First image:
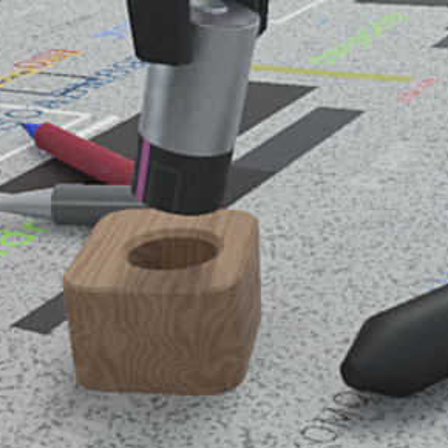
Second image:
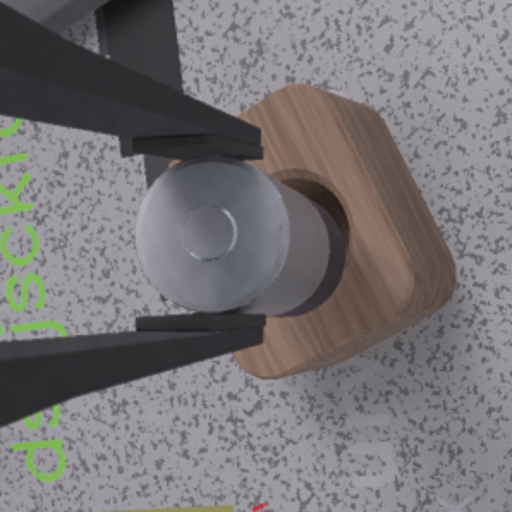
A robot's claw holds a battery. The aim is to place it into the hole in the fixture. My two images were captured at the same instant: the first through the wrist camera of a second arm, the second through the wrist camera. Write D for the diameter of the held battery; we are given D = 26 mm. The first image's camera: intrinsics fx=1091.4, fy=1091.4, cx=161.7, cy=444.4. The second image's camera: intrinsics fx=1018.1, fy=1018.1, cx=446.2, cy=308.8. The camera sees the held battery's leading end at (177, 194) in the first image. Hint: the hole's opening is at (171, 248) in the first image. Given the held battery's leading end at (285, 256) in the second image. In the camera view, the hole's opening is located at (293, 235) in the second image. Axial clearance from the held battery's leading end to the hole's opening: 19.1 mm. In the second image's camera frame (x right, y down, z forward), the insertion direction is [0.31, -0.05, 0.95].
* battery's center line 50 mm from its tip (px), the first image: (208, 8)
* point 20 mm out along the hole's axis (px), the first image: (166, 181)
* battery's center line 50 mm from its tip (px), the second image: (210, 233)
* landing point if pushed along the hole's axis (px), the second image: (323, 256)
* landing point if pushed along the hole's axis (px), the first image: (181, 259)
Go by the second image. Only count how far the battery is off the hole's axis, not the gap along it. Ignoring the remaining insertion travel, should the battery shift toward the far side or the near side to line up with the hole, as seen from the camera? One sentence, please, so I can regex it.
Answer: It should shift toward the far side.
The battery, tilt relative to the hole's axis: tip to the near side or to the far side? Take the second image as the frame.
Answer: far side
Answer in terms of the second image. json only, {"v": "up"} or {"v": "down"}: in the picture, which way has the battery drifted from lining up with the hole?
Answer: {"v": "down"}
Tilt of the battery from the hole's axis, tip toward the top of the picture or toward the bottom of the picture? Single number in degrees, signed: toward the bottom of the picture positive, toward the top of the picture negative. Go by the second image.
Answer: 5
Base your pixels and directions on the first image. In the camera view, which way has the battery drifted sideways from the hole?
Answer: To the right
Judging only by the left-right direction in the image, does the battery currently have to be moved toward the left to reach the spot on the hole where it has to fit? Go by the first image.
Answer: Yes
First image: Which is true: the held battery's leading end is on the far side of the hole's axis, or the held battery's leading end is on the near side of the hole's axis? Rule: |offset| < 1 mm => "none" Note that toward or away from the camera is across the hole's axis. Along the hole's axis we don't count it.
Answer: near side
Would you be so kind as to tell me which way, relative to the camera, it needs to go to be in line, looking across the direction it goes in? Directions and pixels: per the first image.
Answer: Away from the camera
